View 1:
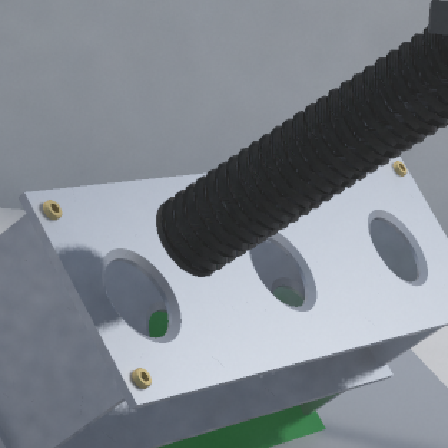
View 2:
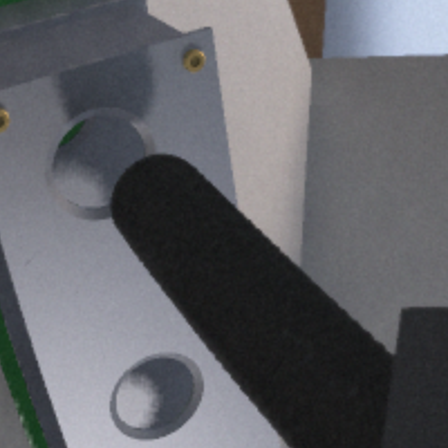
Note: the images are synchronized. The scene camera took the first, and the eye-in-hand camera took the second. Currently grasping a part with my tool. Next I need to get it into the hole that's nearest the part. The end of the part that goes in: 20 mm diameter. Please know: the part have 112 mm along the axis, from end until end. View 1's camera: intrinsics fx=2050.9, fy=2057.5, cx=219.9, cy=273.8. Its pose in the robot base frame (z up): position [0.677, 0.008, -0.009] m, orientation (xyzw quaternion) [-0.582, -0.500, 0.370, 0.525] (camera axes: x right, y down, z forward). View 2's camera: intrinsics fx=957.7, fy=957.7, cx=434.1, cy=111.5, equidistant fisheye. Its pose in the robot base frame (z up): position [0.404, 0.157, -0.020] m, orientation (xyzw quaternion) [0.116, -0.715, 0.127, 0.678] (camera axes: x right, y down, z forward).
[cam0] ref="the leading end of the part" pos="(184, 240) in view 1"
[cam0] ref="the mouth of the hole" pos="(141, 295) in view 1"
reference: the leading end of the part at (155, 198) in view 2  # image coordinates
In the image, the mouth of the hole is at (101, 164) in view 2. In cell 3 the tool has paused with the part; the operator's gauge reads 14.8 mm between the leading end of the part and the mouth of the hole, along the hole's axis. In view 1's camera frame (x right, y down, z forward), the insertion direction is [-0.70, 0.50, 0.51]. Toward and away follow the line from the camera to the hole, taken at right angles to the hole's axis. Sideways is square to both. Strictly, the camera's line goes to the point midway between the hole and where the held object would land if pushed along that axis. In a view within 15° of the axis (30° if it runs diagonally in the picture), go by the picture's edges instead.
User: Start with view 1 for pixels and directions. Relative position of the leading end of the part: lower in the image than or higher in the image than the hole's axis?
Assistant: Higher

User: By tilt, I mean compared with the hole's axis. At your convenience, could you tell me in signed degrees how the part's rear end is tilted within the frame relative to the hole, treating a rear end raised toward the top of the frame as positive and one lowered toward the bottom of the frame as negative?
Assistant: -3°

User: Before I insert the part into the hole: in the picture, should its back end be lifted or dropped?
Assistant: Lifted

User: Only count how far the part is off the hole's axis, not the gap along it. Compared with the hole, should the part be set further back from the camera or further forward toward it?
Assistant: Further forward
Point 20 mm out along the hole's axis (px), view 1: (202, 250)
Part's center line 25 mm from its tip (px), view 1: (265, 187)
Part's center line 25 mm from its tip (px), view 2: (204, 253)
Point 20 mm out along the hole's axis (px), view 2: (137, 200)
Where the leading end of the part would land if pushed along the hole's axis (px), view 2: (128, 172)
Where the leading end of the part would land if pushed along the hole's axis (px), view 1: (140, 273)
